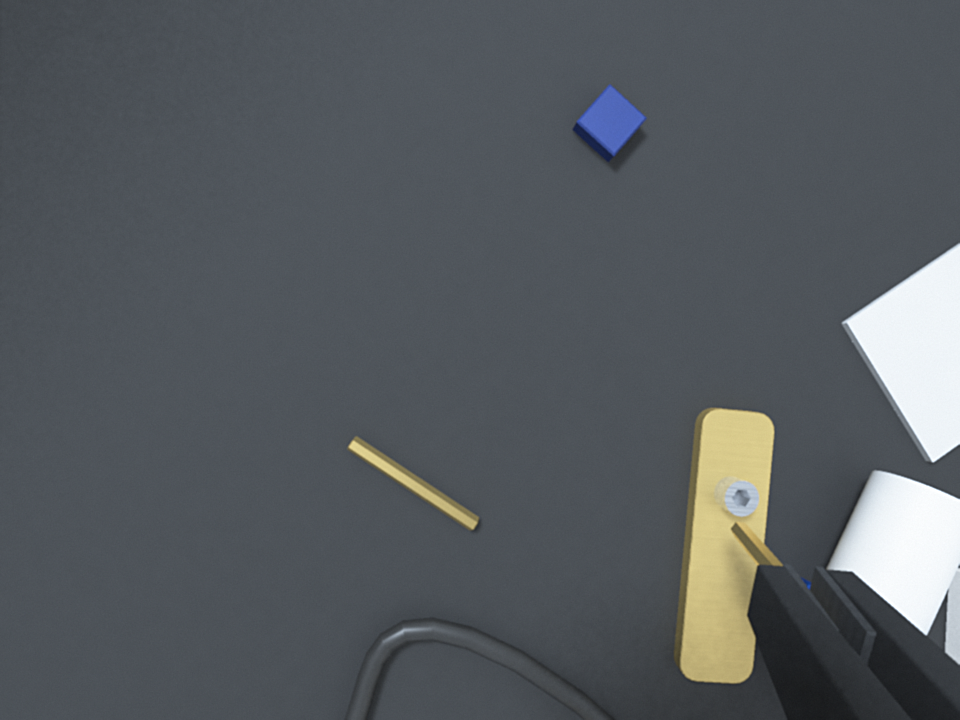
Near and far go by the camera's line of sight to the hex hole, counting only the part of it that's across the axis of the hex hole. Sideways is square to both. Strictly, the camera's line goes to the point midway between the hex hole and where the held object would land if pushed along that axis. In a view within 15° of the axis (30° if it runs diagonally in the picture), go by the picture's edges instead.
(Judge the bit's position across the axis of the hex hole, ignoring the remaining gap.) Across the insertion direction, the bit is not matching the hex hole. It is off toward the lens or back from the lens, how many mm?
Toward the lens, 6 mm.
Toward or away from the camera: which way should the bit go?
Away from the camera
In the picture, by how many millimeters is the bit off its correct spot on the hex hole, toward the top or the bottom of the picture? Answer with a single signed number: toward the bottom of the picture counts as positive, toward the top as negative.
+9 mm
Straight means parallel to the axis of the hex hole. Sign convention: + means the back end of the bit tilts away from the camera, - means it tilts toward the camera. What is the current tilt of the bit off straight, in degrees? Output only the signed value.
-7
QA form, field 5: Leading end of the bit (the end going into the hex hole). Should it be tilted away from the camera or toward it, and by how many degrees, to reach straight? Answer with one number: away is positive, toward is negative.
-7°
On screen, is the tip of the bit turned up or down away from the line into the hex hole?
up
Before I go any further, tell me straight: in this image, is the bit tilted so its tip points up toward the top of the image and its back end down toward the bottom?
Yes
